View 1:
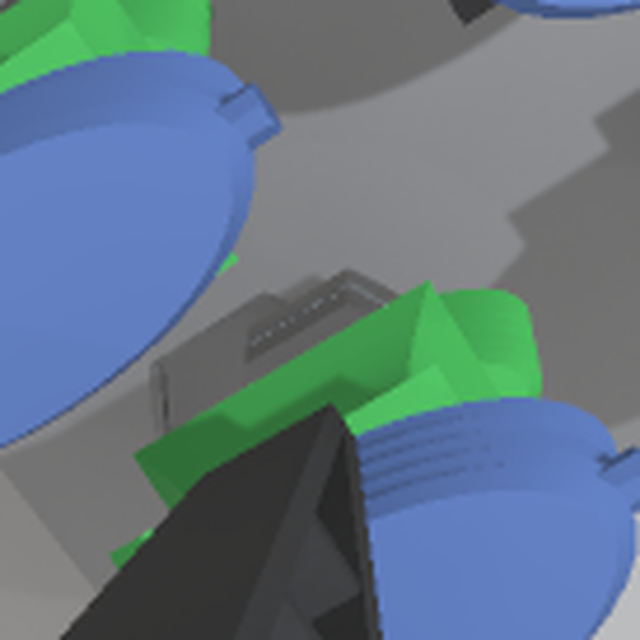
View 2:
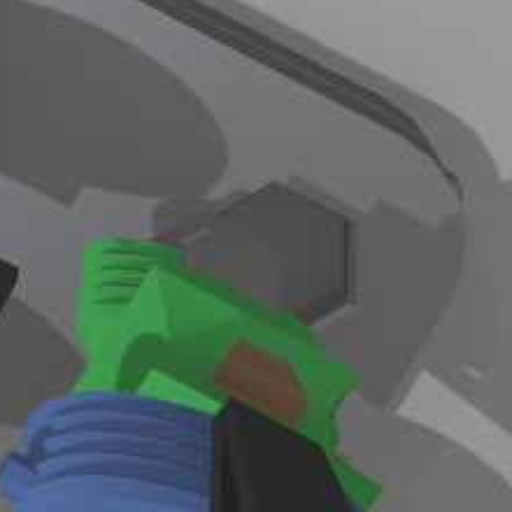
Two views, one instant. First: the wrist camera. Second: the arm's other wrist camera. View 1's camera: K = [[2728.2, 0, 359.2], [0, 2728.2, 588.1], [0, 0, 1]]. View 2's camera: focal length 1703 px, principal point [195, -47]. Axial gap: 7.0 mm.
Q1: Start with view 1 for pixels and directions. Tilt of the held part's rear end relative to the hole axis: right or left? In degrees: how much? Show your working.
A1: Tip at [351, 376]
10 mm back along its center line: [351, 417]
If it were straight, that would be at [355, 423]
The difference has a component of 4.1 px left
At about 13.73 px/mm, that's 4.1 / 13.73 = 0.3 mm
Its rear end leans asin(0.3 / 10) = 2° that way, so its tip points right
=> 2 deg left

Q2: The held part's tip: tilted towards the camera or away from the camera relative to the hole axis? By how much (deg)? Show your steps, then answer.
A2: If it were straight, the held part would be seen about 20° from end-on
It's seen about 17° from end-on
Its rear end leans 20 - 17 = 3° towards the camera, so its tip points away from the camera
=> 3 deg away

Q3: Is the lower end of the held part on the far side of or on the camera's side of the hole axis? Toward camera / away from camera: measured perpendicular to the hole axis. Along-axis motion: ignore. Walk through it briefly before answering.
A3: View 1: tip at [351, 376], hole at [274, 422]
View 2: tip at [204, 278], hole at [274, 269]
Let g be the gap along the axis, d the offset away from view 1's camera, and s the offset to the right in view 1
s ≈ 6.2 mm
In view 1 it looks -3.5 mm out along the axis: 0.36 g + 0.93 d - 0.04 s = -3.5
In view 2 it looks -0.6 mm out along the axis: 0.42 g - 0.28 d - 0.86 s = -0.6
Solving: g = 7.1 mm, d = -6.2 mm
=> Camera's side

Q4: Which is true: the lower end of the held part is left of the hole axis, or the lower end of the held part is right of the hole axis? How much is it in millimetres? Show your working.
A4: Tip at [351, 376], hole at [274, 422]
Gap along the axis ≈ 7.0 mm
Pushed straight in, it lands at [349, 345]
Its miss has a component of 78.3 px right
Scale that way ≈ 12.66 px/mm
Offset = 78.3 / 12.66 = 6.2 mm
=> 6.2 mm right

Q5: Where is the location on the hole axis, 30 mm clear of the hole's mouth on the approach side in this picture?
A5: [275, 578]

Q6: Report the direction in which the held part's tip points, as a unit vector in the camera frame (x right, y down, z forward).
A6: [0.00, -0.37, 0.93]

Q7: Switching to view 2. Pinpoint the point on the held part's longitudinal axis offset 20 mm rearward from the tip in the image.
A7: [208, 373]

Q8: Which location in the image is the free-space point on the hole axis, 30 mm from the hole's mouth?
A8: [301, 397]

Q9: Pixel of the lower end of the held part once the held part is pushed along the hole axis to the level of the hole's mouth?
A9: [201, 252]
